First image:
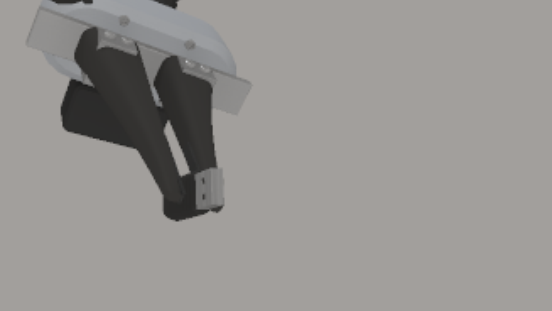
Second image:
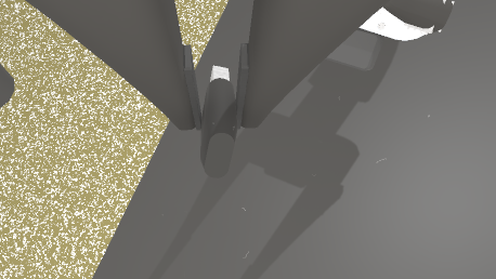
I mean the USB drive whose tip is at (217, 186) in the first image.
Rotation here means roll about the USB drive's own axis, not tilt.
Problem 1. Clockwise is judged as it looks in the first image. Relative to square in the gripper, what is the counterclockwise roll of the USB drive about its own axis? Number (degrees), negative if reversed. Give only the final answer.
12
